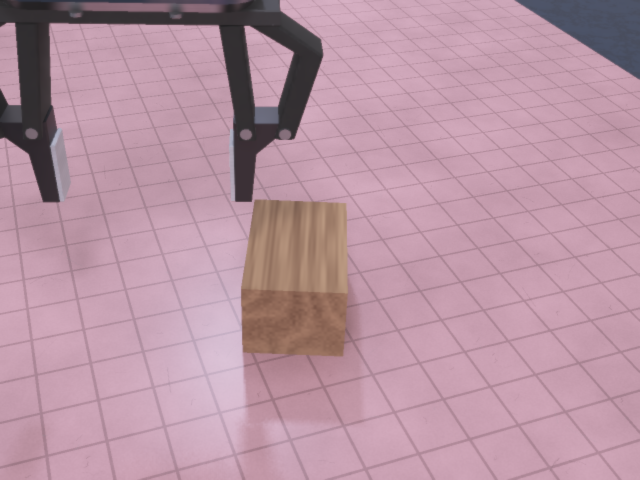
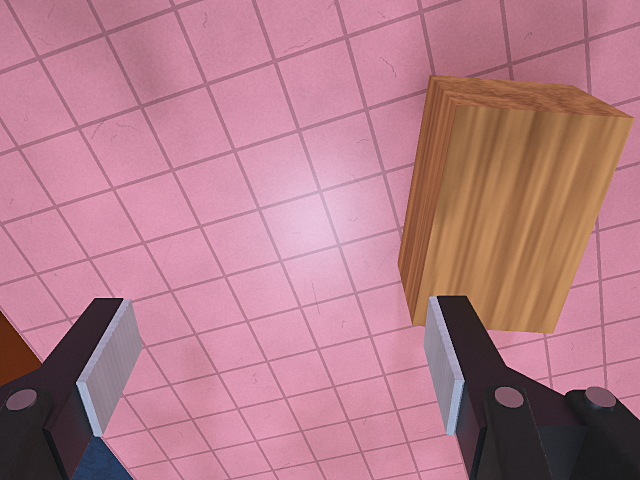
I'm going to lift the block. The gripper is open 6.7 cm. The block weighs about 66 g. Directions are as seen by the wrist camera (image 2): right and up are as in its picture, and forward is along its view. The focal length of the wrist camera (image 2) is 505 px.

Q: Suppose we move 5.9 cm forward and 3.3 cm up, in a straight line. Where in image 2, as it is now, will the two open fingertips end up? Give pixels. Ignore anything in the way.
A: (198, 199) and (390, 198)

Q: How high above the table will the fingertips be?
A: -0.1 cm

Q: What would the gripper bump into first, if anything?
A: The block
